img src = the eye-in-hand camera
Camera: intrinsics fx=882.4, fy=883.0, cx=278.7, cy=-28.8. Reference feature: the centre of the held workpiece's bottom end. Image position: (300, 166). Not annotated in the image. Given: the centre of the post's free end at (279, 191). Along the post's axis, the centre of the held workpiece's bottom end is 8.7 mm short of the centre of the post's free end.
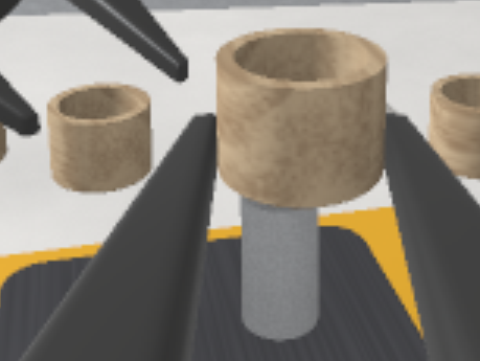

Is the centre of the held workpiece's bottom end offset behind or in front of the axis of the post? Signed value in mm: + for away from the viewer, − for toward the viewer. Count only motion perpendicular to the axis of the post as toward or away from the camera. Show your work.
Leading end at (300, 166), post at (279, 191)
Gap along the axis ≈ 8.7 mm
Pushed straight on, it lands at (300, 207)
Its miss has a component of 16.3 px toward the viewer
Scale that way ≈ 2.67 px/mm
Offset = 16.3 / 2.67 = 6.1 mm
Final answer: -6.1
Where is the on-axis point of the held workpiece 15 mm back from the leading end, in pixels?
(301, 91)
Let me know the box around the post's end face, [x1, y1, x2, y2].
[240, 172, 319, 212]
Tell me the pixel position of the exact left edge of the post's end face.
(240, 191)
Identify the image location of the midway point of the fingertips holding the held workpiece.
(299, 129)
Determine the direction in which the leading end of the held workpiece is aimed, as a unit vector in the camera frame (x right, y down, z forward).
[0.00, 0.96, 0.26]
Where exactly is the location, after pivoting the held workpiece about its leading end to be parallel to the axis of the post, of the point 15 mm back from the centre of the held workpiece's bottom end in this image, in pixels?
(301, 91)
